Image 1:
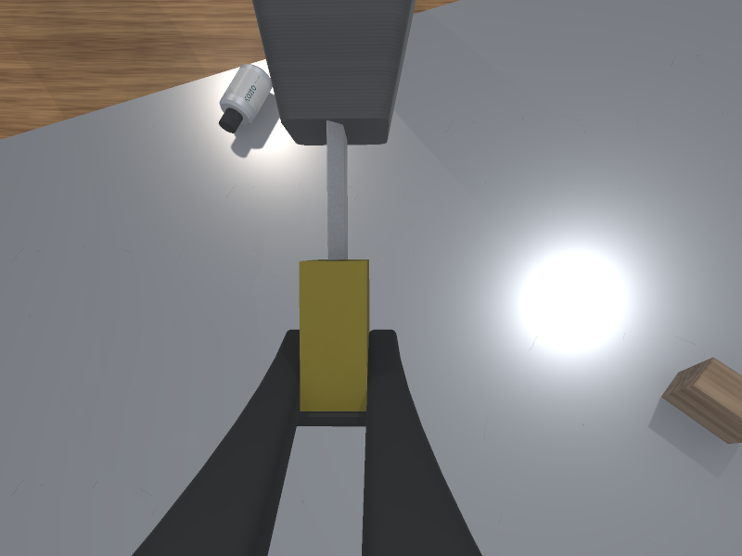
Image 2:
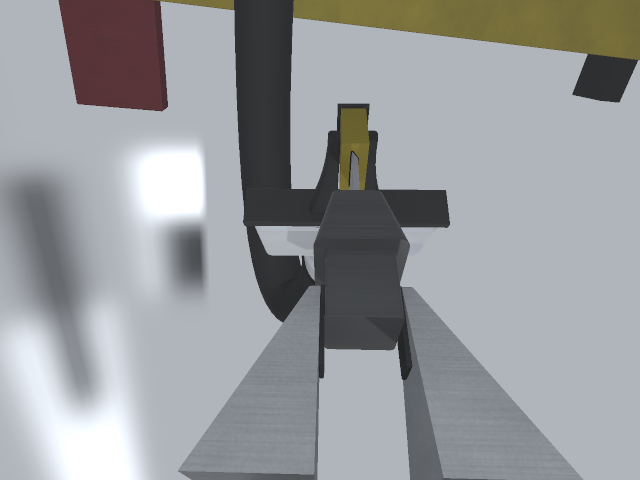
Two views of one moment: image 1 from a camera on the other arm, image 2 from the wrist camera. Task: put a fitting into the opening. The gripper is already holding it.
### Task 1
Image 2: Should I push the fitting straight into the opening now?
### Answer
Yes. It's lined up and straight, so slide it straight in.
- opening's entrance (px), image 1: x=338, y=260
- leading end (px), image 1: x=339, y=259
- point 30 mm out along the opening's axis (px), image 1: x=338, y=97
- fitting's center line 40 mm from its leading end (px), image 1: x=337, y=42
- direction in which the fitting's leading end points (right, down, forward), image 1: [0.01, 1.00, 0.04]
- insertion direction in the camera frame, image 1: [0.00, 1.00, 0.04]
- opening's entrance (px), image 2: x=353, y=169
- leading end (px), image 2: x=353, y=169
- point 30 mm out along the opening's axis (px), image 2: x=356, y=223
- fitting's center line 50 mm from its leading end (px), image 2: x=358, y=267
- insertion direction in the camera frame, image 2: [0.02, -0.77, 0.64]
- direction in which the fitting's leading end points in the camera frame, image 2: [0.03, -0.77, 0.64]
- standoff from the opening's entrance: 0 mm
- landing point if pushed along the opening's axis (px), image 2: x=353, y=168
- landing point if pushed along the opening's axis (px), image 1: x=339, y=260
